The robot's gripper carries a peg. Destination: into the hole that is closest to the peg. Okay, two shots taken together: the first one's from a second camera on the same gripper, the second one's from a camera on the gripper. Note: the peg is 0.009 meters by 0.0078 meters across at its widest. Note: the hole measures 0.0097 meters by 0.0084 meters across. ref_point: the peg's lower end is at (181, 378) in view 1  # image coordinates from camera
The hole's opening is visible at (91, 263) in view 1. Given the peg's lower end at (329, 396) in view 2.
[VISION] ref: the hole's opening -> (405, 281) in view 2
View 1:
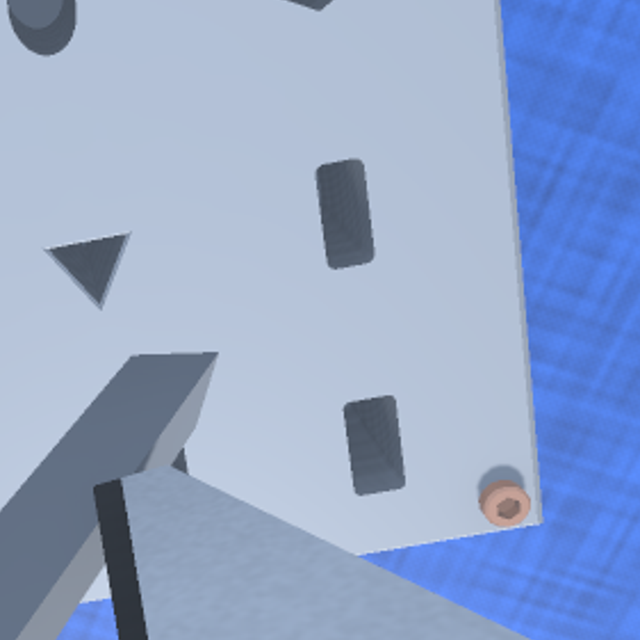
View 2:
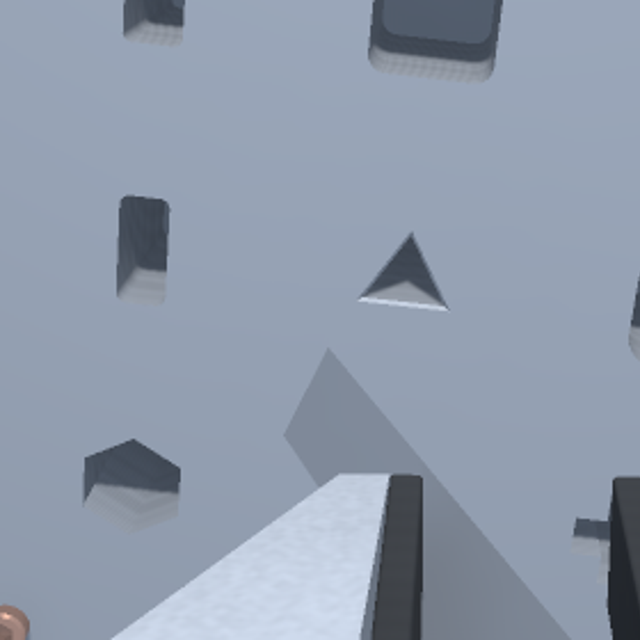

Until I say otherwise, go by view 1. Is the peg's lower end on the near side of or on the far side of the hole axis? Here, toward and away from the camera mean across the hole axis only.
Far side

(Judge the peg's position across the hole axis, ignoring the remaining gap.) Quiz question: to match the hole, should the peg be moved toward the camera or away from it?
Toward it

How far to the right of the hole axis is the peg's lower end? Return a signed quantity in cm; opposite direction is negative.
0.53

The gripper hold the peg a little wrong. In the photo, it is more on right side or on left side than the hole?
Right side

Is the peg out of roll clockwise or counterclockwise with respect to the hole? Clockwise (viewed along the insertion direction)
Counterclockwise

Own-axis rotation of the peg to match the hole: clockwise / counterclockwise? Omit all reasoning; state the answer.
Clockwise
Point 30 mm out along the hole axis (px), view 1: (123, 382)
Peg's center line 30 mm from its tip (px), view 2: (506, 625)
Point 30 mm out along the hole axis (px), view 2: (386, 422)
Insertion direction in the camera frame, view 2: [0.01, -0.26, 0.97]
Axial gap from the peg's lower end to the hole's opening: 2.89 cm
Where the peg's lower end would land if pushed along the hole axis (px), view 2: (360, 265)
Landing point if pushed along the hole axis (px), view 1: (138, 264)

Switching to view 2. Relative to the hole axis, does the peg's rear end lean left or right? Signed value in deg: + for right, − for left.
31.1

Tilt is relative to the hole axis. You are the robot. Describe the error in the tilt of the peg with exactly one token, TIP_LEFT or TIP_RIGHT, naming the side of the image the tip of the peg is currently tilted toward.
TIP_LEFT
